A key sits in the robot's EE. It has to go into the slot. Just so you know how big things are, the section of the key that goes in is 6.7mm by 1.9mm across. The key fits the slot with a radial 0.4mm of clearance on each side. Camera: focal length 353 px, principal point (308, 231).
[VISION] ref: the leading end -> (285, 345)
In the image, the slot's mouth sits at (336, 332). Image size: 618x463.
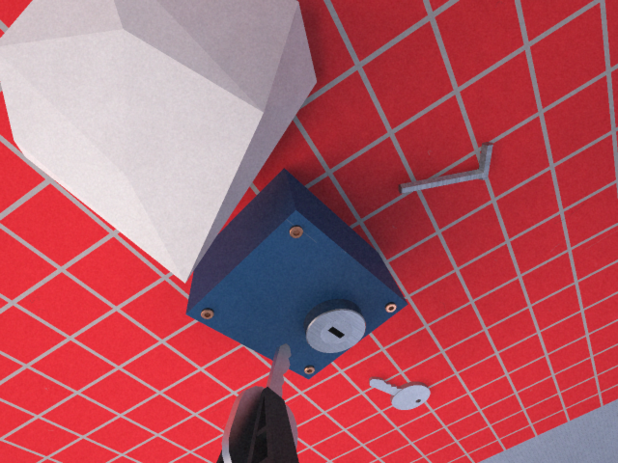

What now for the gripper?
Swing the key's tail end 18° right, pivoting on its leading end. Twist it 3° counterclockwise, as seen from its tail end. Shift the key 20.1 mm right. Then slide it straight in.
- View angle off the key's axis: 53°
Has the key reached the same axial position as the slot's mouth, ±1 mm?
Yes
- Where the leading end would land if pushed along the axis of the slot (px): (285, 344)
